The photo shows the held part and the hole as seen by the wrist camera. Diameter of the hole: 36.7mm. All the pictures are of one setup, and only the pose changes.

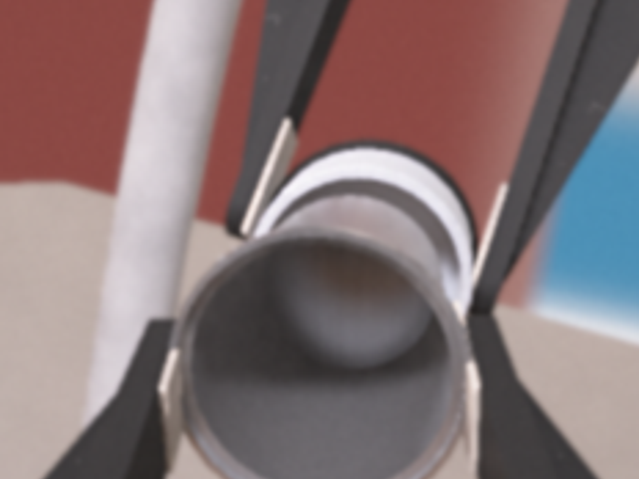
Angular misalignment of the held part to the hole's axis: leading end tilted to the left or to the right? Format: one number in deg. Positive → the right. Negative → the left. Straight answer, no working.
0
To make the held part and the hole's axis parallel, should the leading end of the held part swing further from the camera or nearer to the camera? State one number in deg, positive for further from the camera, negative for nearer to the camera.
0
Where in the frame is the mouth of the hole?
(358, 277)

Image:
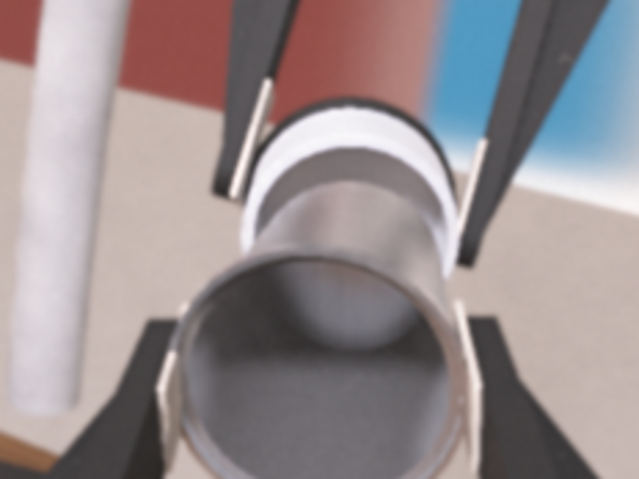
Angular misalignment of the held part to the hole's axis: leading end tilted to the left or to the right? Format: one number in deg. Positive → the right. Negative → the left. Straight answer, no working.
6
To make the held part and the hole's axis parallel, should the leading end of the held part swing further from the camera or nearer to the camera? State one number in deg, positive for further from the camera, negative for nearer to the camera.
-2
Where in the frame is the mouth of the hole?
(350, 239)

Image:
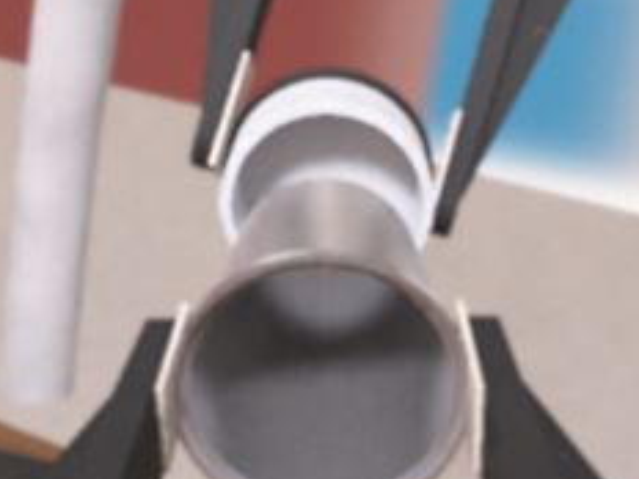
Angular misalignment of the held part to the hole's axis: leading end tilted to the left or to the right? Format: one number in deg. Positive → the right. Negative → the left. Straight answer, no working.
0
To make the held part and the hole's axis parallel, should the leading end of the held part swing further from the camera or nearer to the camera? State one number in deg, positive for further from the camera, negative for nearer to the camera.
0
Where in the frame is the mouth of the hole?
(327, 206)

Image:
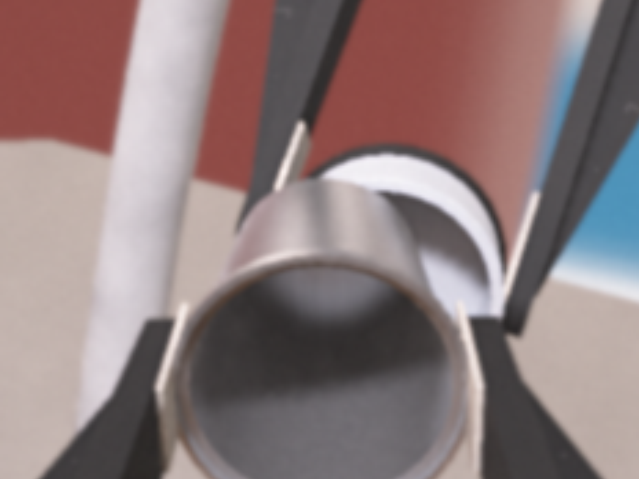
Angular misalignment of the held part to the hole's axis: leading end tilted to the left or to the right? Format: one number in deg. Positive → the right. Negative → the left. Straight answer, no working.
-7
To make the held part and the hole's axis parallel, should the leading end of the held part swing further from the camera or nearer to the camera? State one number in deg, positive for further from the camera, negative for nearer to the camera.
4
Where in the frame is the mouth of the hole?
(381, 296)

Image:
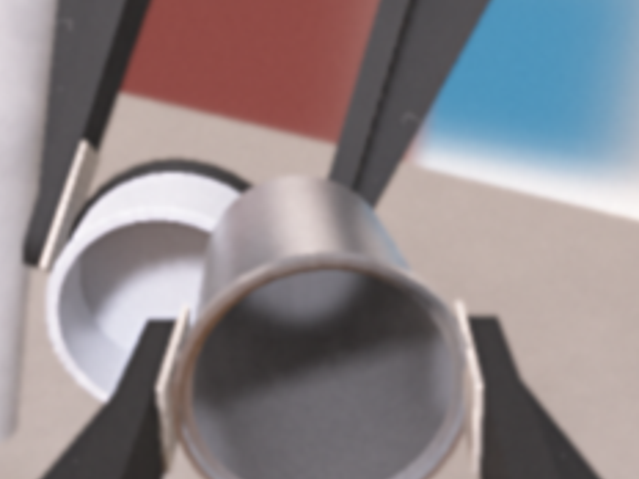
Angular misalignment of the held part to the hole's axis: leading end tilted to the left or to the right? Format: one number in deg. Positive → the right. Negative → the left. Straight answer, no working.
-7
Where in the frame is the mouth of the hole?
(163, 318)

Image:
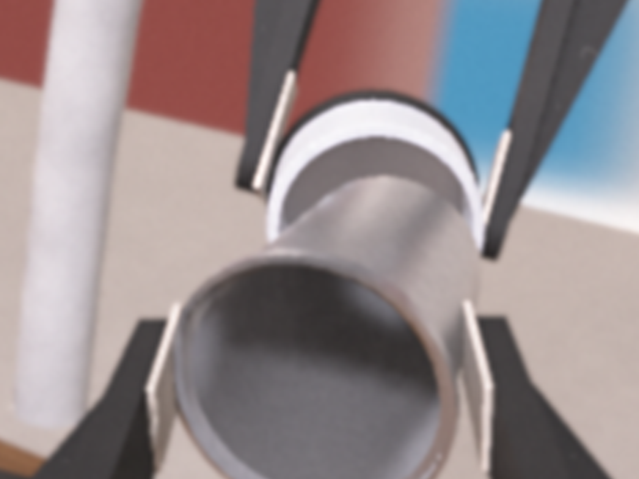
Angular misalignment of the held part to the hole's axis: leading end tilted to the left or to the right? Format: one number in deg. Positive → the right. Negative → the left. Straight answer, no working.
17
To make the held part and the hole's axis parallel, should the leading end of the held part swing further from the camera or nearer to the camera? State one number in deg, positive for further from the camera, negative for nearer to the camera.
0
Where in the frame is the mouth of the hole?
(375, 230)

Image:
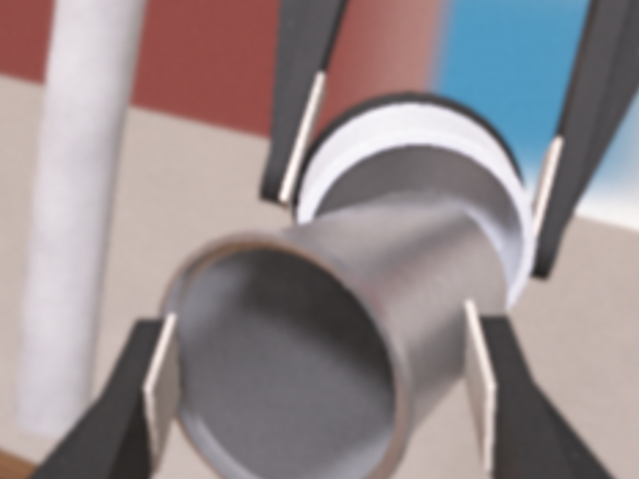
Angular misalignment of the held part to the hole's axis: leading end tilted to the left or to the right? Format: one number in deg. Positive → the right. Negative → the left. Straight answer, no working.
29
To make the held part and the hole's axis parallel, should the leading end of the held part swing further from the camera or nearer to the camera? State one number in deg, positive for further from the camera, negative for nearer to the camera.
-9
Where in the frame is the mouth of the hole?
(415, 247)

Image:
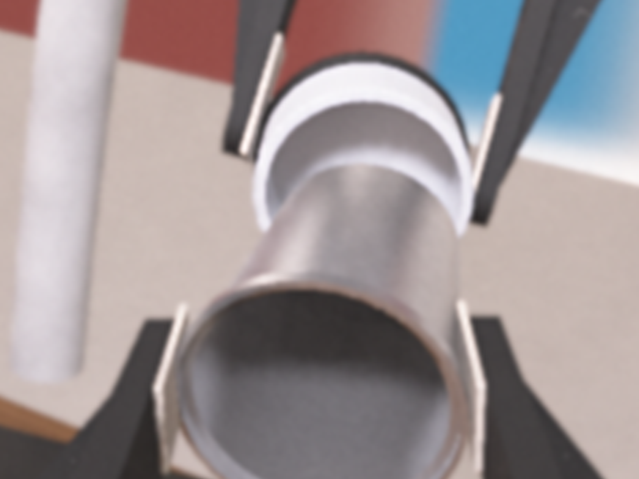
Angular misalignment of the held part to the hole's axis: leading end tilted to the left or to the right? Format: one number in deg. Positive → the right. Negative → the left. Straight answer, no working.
10
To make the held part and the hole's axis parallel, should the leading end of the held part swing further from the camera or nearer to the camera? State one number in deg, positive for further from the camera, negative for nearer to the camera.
6
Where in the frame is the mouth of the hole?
(363, 195)
